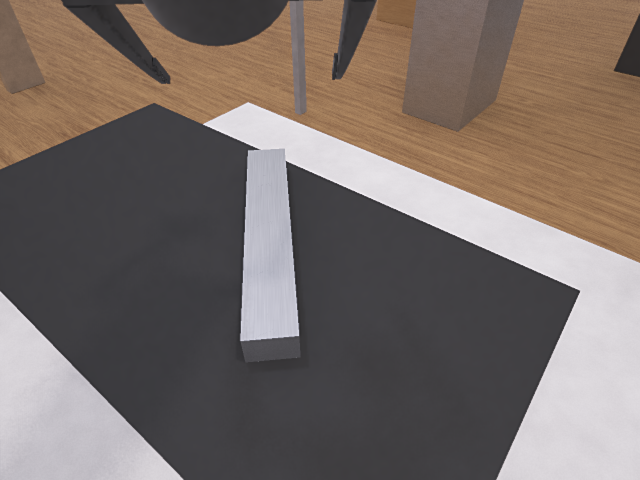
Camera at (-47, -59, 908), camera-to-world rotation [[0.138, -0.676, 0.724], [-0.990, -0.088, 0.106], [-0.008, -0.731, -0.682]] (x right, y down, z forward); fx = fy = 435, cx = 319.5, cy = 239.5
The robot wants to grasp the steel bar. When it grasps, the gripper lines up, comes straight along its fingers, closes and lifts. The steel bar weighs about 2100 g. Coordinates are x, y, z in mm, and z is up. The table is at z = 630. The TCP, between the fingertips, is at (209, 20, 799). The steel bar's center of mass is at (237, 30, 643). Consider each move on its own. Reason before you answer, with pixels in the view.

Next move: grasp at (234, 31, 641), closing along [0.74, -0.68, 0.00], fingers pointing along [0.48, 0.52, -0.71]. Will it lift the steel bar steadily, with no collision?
Open fingertips: (219, 263) and (310, 215)
Their height above the table: 11 mm
Way in: clear.
The fingers overlap it by 25 mm from their tips.
They meet a corner or a slope.
That's too steep for friction to hold.
Answer: No

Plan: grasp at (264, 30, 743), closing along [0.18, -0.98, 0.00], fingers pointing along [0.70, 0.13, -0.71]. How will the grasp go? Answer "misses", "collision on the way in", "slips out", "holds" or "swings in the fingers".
Open fingertips: (202, 120) and (326, 116)
Their height above the table: 113 mm
Way in: clear.
Between the pads: nothing. They close 119 mm to the side of it.
Answer: misses

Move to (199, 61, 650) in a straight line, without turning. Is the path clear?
Path of the gripper's tip: (251, 78) to (222, 253)
Height above the table: 169 mm to 20 mm
After 147 mm, a finger hits the steel bar at (284, 247).
Answer: No.

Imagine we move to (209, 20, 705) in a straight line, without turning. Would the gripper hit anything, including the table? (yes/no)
Path of the gripper's tip: (251, 78) to (265, 199)
Height above the table: 169 mm to 75 mm
Nothing is in the way.
Answer: no
